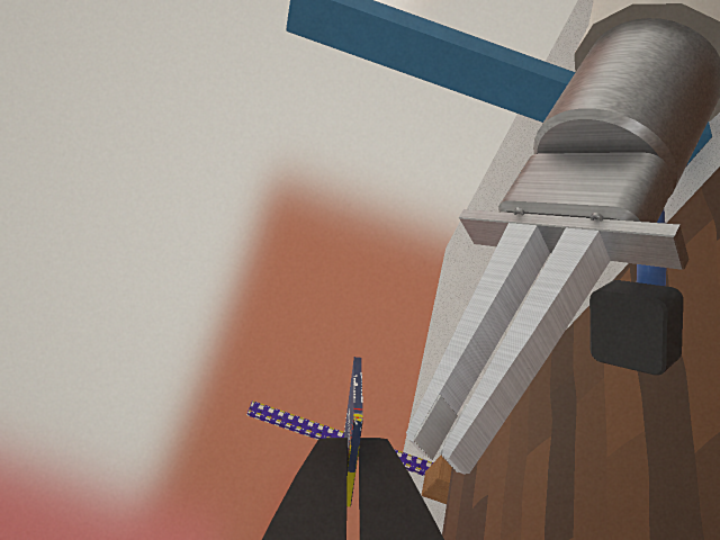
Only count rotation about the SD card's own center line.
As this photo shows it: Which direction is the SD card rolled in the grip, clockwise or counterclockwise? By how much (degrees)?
Clockwise, 7 deg
